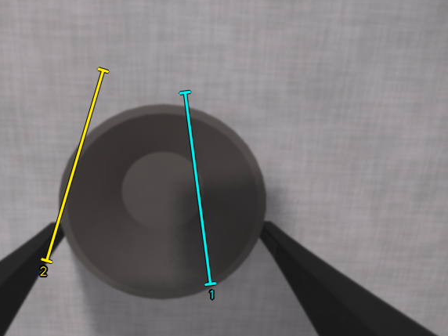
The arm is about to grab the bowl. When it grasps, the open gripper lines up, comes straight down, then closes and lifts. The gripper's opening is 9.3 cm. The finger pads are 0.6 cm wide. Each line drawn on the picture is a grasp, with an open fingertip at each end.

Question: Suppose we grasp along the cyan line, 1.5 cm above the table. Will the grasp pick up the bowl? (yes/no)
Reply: yes
